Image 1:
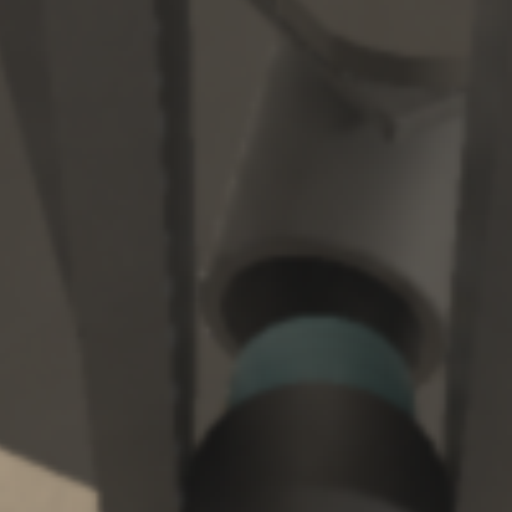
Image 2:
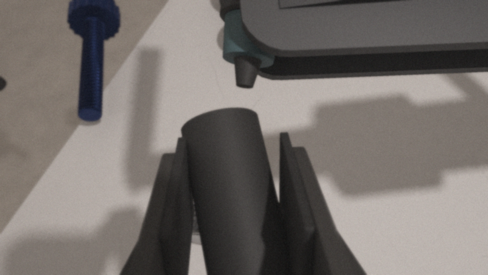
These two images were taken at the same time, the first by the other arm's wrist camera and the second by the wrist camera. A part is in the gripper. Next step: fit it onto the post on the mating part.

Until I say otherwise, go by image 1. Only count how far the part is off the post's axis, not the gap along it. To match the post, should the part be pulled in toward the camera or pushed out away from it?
Pulled in
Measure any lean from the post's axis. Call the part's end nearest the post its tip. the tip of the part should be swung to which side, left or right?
right
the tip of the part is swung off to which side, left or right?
left
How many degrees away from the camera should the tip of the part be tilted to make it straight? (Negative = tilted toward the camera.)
-19°
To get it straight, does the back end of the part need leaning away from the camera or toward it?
Away from the camera
